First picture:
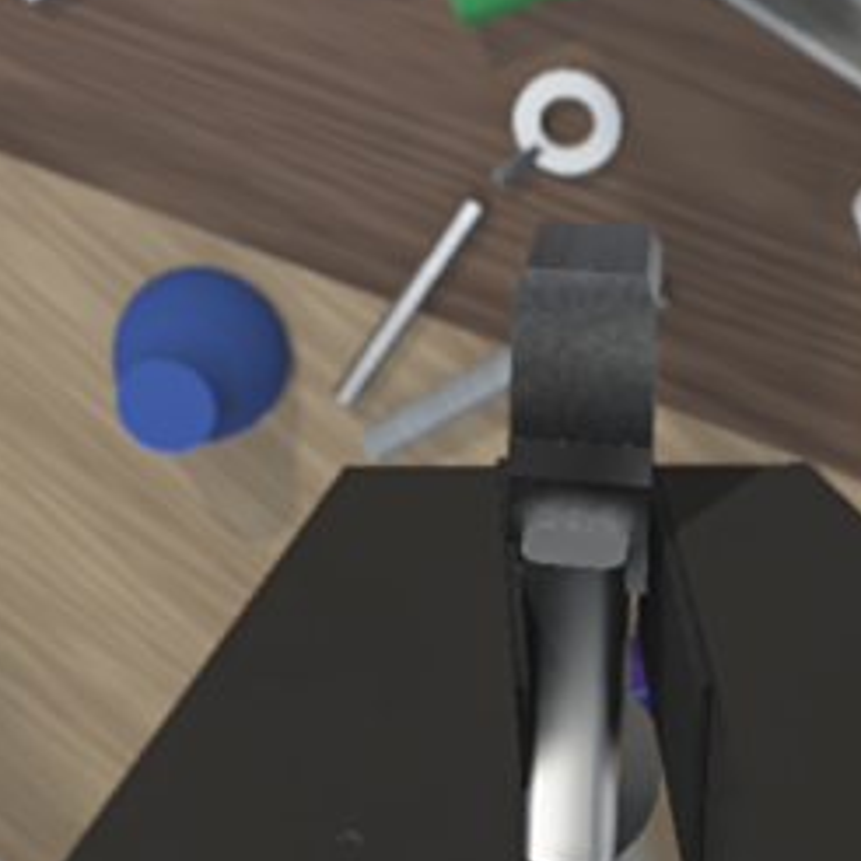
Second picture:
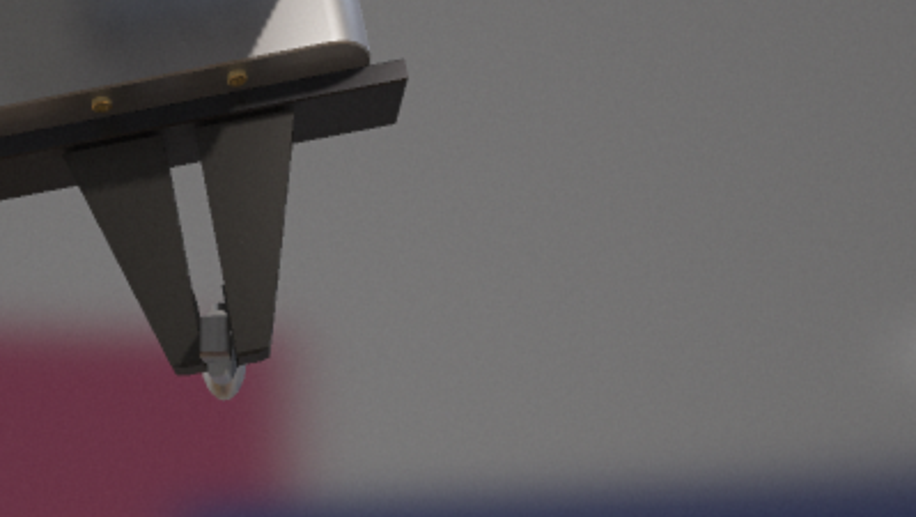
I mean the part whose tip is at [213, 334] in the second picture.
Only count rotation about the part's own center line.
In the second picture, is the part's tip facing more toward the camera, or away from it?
Toward
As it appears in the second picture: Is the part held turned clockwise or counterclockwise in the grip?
Clockwise
